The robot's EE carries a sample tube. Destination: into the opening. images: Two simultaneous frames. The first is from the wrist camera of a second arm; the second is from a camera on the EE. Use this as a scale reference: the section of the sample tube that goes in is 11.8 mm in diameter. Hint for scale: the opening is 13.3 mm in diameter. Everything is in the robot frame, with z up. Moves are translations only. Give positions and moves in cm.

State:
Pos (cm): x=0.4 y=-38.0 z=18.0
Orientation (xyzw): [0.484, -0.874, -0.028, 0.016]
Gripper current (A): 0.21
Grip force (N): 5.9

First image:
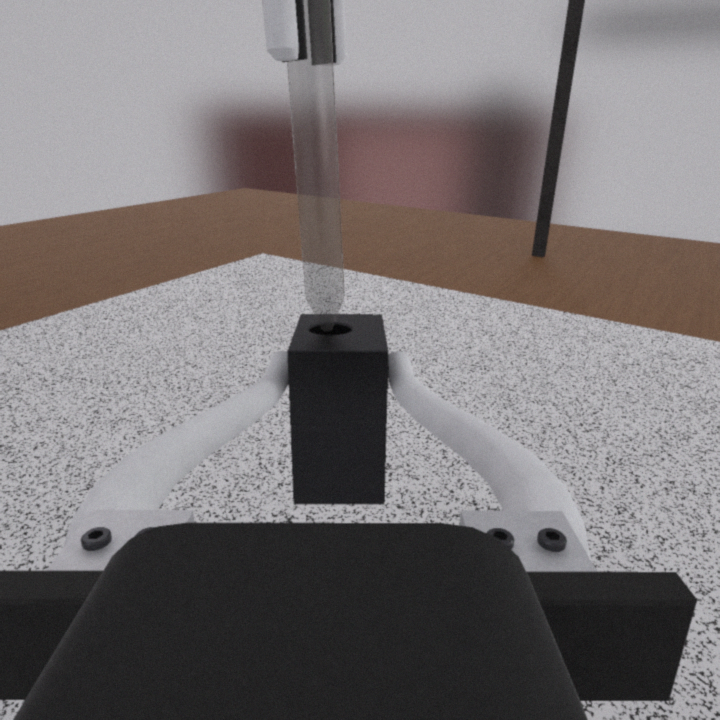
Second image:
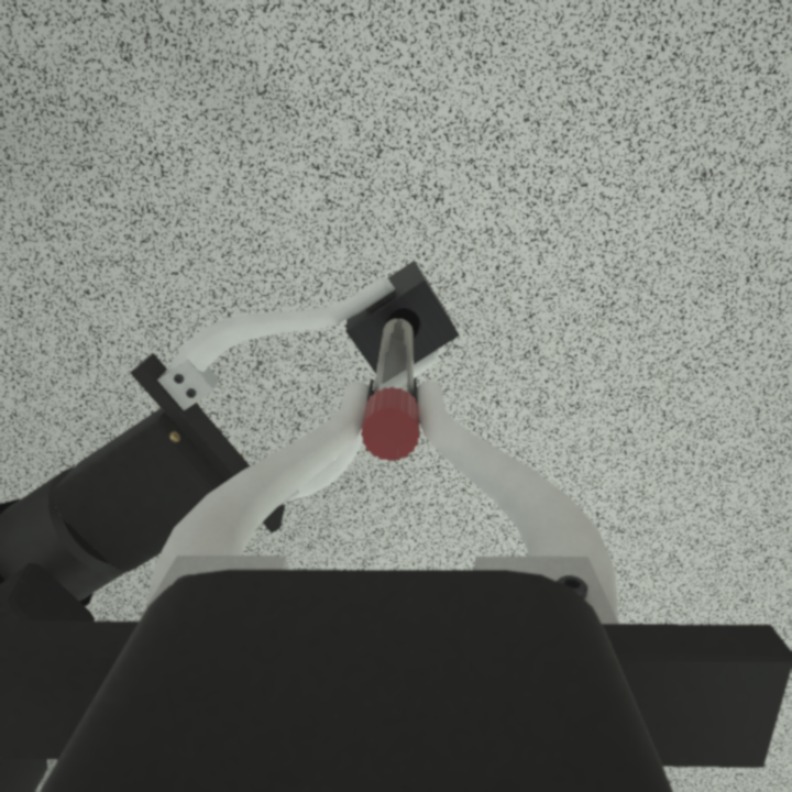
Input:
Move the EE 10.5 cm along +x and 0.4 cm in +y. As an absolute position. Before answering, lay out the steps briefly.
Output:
Now at x=0.4 y=-38.0 z=18.0
Move by x=10.5 y=0.4 z=0.0
x: 0.4 + 10.5 = 10.9
y: -38.0 + 0.4 = -37.6
z: 18.0 + 0.0 = 18.0
So: x=10.9 y=-37.6 z=18.0
